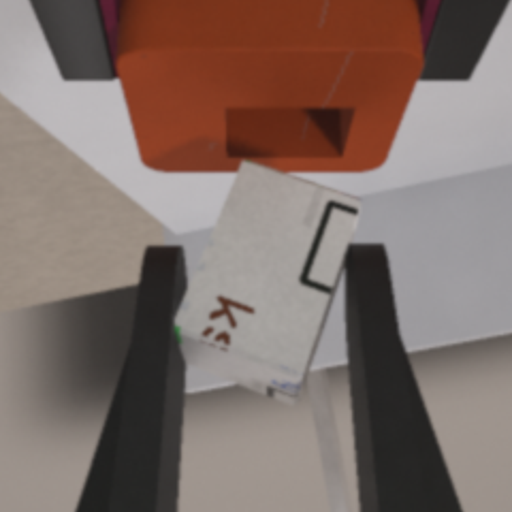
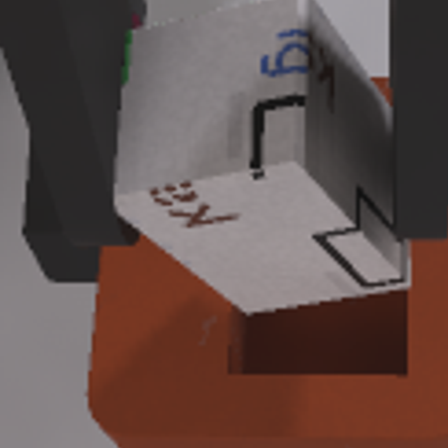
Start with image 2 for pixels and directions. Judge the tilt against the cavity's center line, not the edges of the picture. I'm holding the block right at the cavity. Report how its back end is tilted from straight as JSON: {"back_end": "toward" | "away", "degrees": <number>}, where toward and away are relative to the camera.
{"back_end": "away", "degrees": 7}

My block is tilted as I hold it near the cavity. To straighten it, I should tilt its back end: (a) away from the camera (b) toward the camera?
b

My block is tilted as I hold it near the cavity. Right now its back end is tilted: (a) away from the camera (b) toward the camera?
a

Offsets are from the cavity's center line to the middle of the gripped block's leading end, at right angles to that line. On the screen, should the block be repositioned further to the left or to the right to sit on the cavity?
It should be repositioned further to the left.

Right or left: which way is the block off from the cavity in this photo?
It's off to the right.

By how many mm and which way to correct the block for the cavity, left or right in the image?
2.1 mm left

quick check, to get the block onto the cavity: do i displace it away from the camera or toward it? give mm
toward the camera, 2.8 mm

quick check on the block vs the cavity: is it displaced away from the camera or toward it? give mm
away from the camera, 2.8 mm

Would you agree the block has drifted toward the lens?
No

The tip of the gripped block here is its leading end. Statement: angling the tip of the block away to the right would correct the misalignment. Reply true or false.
false

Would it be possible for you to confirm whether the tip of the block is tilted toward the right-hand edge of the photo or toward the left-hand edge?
It is tilted toward the right-hand edge.

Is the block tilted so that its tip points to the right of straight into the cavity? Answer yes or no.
yes
